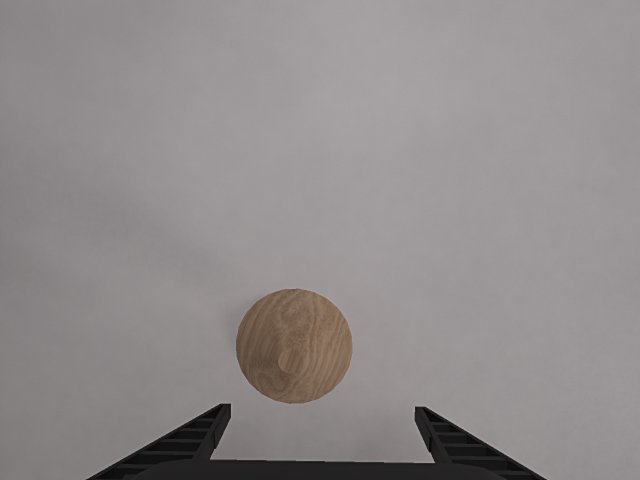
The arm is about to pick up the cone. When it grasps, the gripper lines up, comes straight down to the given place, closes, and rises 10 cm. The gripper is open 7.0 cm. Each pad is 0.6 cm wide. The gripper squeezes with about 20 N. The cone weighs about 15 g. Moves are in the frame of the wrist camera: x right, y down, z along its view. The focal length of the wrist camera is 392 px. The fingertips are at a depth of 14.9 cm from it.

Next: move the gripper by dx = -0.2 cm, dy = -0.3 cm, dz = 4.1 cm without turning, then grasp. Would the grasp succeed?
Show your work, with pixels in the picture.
Open fingertips: (245, 368) and (389, 370)
Their height above the table: 1.3 cm
Way in: clear.
The fingers overlap it by 0.8 cm from their tips.
They meet a corner or a slope.
That's too steep for friction to hold.
Answer: No.
